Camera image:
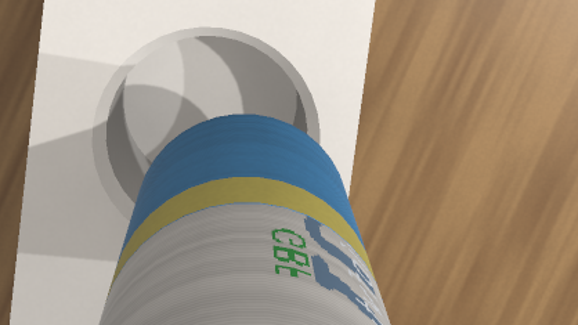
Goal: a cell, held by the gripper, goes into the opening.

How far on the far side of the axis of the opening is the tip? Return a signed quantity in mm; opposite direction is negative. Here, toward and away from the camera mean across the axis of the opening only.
+7
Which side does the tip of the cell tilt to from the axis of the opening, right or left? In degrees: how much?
0°
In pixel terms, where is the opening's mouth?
(206, 139)
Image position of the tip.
(242, 215)
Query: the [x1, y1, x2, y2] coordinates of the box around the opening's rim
[103, 38, 308, 238]
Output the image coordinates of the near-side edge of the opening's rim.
(209, 38)
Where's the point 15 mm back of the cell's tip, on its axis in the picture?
(243, 274)
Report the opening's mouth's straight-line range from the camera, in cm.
12.0 cm
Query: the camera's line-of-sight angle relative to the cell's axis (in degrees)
29
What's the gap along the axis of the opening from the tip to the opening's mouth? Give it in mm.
12 mm
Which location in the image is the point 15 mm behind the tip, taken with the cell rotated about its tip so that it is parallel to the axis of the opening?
(244, 272)
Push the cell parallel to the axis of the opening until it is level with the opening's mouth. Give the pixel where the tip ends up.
(241, 181)
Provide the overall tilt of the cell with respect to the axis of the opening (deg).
1
